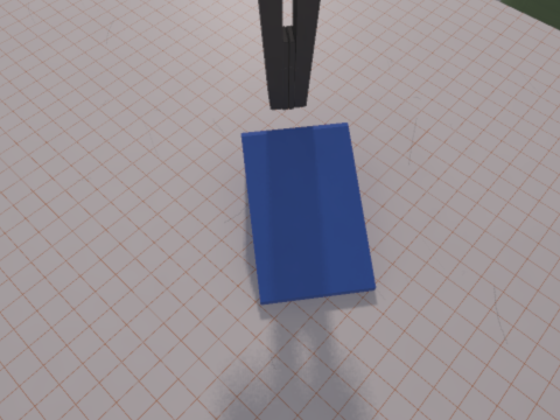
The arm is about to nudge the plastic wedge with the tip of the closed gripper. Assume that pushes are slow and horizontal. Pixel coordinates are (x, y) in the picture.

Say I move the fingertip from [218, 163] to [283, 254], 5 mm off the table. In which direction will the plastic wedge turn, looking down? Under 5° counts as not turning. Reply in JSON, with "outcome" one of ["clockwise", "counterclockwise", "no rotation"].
{"outcome": "counterclockwise"}
